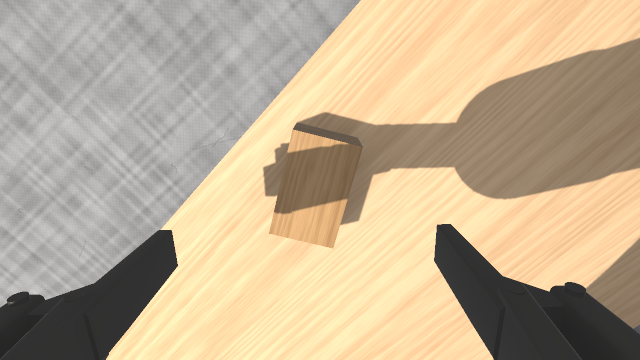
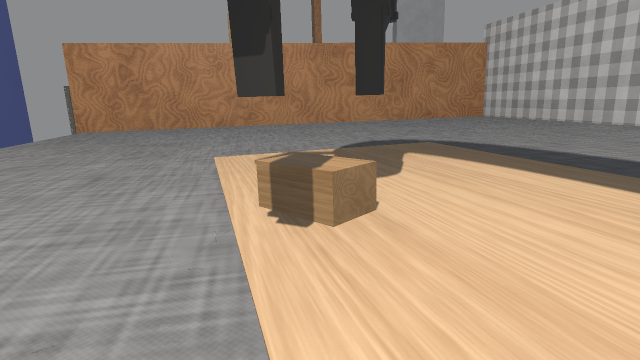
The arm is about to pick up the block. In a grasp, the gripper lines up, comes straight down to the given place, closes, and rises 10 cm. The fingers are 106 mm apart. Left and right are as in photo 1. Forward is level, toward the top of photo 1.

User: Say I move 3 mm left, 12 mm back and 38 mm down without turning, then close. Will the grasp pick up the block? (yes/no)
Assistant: yes

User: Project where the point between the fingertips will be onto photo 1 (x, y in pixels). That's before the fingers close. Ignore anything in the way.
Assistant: [302, 232]

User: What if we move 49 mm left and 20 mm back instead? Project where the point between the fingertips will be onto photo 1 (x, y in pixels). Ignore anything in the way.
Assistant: [189, 287]

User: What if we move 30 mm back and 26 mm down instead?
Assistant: [308, 273]
